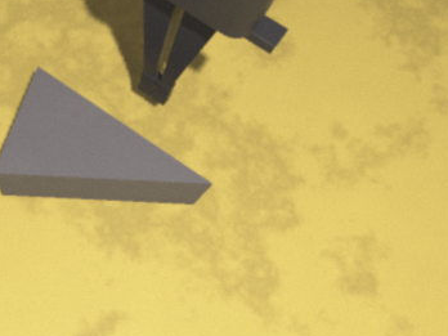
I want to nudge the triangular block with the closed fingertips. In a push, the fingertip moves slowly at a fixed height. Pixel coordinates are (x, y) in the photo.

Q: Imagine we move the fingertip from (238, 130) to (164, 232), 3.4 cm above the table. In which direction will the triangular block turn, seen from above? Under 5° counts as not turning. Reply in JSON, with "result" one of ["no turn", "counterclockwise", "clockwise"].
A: {"result": "clockwise"}
